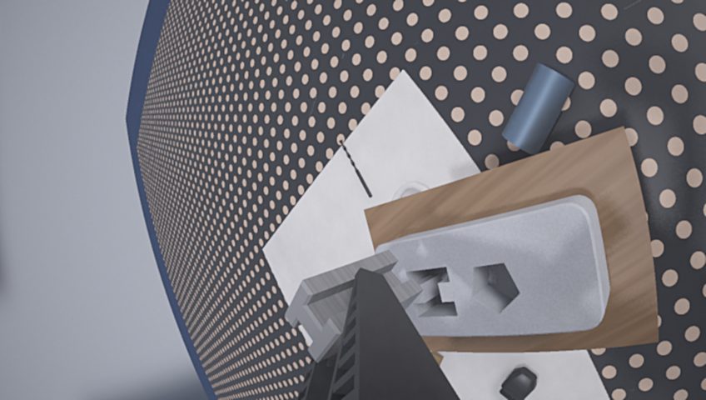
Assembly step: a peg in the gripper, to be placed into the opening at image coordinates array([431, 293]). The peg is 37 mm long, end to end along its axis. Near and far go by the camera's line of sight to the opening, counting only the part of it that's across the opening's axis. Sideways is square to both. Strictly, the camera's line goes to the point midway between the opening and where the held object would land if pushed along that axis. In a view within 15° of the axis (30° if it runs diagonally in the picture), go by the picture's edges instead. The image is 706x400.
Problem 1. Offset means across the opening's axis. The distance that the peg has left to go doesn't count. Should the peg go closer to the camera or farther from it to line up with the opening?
Closer

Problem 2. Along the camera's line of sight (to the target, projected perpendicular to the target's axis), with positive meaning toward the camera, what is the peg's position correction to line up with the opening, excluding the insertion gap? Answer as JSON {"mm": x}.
{"mm": 1.7}

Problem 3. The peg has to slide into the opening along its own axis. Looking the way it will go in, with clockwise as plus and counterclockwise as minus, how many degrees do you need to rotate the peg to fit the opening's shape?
+35°

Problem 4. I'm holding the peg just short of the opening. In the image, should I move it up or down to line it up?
down
